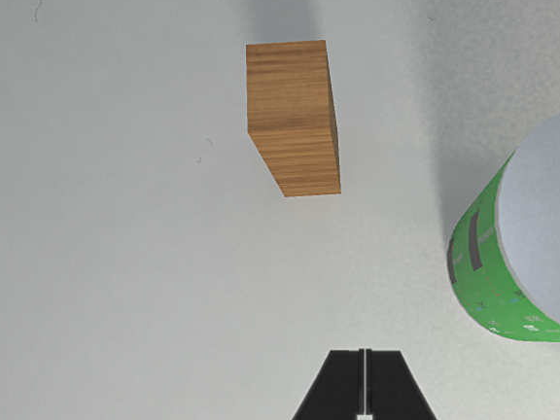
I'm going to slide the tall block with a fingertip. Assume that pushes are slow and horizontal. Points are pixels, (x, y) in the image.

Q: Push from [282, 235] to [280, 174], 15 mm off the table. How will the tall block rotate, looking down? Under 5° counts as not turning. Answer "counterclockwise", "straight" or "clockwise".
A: clockwise
